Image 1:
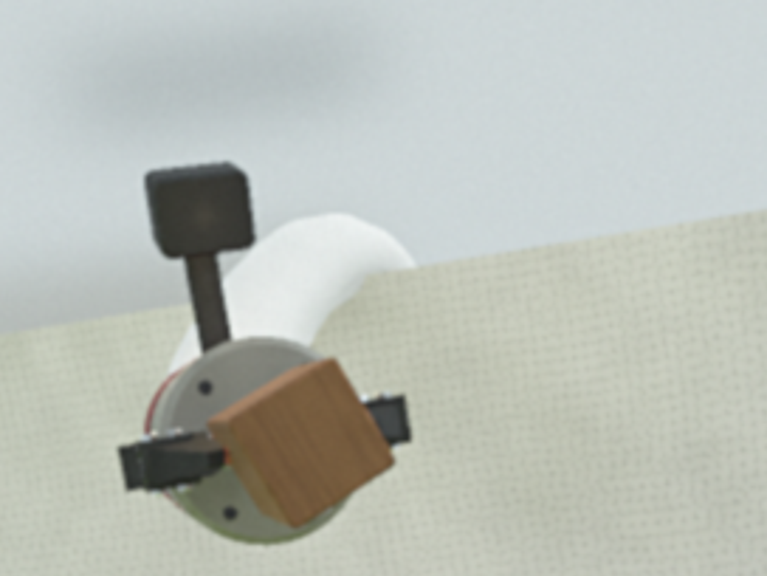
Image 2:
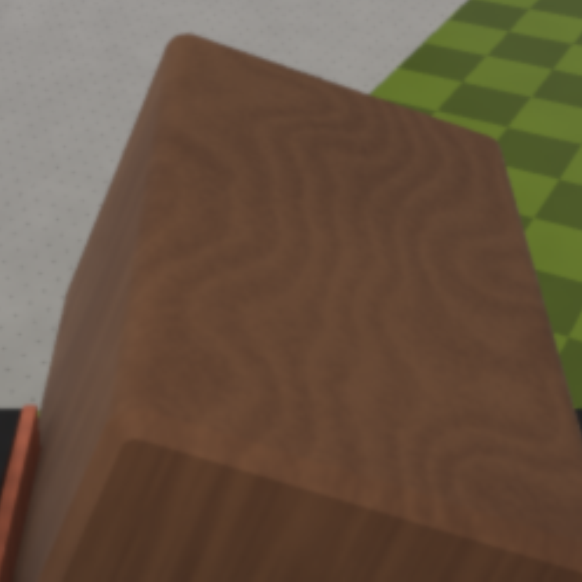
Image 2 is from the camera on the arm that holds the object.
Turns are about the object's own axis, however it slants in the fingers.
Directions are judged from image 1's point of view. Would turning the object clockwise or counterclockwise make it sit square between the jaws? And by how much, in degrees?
21.2 degrees clockwise

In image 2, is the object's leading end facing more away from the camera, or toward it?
away

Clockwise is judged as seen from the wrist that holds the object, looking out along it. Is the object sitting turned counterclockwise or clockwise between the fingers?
clockwise

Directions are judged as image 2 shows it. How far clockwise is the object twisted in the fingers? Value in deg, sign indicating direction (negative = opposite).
21.2

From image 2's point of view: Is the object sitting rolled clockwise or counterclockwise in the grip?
clockwise
